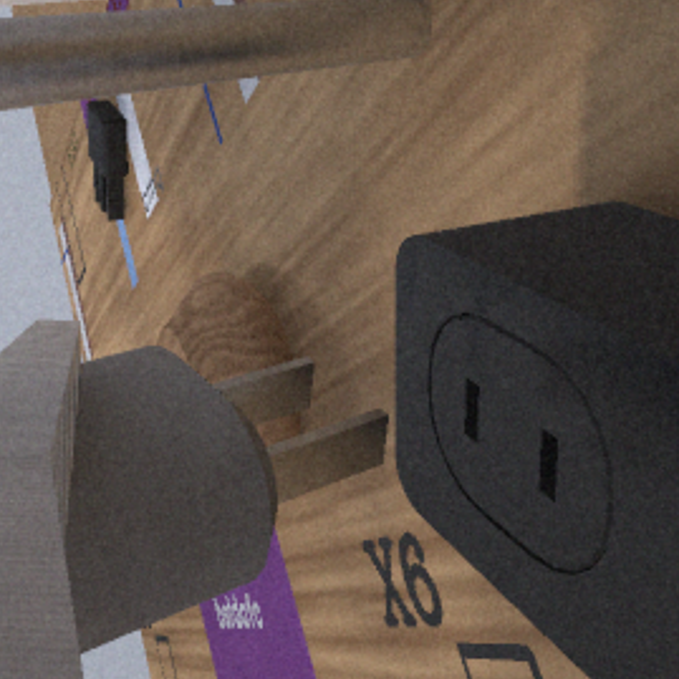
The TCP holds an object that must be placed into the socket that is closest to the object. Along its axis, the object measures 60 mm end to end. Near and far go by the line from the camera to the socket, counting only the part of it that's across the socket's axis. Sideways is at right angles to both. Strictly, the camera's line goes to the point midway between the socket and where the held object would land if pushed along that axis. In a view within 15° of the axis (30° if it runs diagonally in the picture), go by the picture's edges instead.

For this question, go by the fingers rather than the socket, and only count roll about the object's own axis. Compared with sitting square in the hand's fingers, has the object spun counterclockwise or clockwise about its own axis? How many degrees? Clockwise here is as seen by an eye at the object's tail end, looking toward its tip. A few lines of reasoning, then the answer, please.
Across its tip, its midline runs from [343, 430] to [348, 383]
Square in the fingers, that would run from [343, 430] to [348, 383]
So it's rolled about 0°
=> 0°
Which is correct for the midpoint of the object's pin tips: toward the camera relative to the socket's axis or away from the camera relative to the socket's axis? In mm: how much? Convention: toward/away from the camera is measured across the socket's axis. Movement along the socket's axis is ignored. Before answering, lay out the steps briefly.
Tip at [345, 407], socket at [507, 436]
Gap along the axis ≈ 13.2 mm
Pushed straight in, it lands at [443, 384]
Its miss has a component of 45.6 px away from the camera
Scale that way ≈ 4.78 px/mm
Offset = 45.6 / 4.78 = 9.5 mm
=> away, 9.5 mm
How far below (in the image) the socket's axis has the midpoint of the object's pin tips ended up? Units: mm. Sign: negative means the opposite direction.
-7.1
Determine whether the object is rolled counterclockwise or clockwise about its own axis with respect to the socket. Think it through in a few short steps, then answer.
Across its tip, its midline runs from [343, 430] to [348, 383]
Matched to the socket, that would run from [345, 431] to [346, 381]
So it's rolled about 6° clockwise
=> clockwise
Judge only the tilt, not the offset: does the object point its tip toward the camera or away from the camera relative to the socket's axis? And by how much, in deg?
away, 11°
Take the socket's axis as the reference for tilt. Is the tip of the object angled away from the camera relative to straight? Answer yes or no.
yes
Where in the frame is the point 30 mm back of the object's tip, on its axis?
[116, 483]
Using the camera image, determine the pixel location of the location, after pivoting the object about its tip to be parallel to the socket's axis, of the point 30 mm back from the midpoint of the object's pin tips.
[94, 464]
